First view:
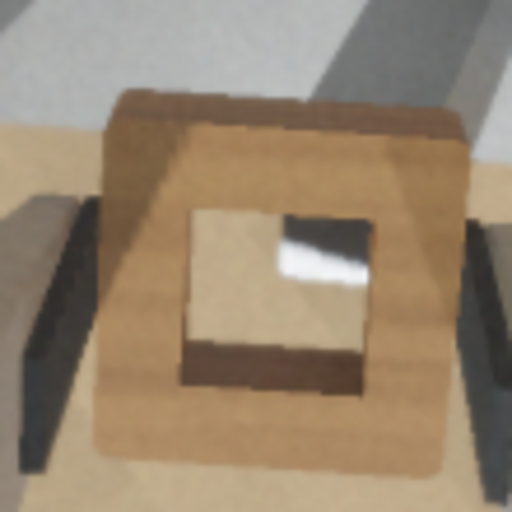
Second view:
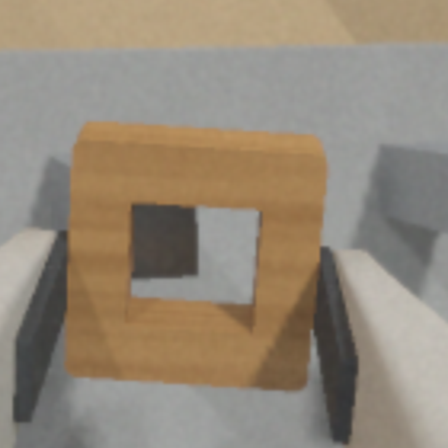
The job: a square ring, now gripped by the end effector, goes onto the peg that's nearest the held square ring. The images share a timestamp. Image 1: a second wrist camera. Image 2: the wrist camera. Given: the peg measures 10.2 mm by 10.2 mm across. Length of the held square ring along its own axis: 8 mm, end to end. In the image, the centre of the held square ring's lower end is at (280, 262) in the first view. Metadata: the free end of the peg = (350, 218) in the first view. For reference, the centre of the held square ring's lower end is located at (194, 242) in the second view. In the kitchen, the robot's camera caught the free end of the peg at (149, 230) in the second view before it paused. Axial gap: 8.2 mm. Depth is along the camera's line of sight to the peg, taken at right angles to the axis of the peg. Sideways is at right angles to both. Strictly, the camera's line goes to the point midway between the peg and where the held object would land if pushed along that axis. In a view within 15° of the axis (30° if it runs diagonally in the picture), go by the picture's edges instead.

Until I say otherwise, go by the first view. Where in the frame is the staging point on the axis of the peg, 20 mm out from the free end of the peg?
(281, 359)

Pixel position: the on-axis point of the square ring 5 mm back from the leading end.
(278, 286)

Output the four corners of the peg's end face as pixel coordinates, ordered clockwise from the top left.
(279, 147), (420, 159), (419, 287), (282, 274)

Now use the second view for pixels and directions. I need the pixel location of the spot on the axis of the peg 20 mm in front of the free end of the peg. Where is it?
(188, 255)

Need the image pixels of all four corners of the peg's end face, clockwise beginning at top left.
(99, 183), (196, 179), (198, 276), (102, 281)

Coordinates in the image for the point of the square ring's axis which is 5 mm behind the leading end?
(193, 258)

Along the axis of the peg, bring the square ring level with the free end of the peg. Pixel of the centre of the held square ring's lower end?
(178, 233)

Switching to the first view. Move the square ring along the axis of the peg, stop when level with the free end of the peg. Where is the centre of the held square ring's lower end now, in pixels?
(308, 209)

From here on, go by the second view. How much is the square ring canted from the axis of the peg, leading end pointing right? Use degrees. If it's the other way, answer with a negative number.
13

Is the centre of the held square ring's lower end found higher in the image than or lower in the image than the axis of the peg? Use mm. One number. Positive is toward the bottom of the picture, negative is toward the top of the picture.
0.3

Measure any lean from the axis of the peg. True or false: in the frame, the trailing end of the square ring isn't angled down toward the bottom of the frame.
False

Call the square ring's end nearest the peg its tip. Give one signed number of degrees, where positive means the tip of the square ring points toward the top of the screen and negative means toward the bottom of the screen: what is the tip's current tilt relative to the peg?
10

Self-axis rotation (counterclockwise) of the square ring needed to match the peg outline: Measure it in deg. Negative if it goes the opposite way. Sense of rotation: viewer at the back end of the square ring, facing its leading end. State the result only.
4

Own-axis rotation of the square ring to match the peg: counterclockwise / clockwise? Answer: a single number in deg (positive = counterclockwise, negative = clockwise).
4

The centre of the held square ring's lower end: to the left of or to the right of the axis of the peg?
right

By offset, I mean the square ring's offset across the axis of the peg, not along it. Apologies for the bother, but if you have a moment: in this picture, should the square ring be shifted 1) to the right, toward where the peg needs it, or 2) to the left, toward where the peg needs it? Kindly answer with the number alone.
2
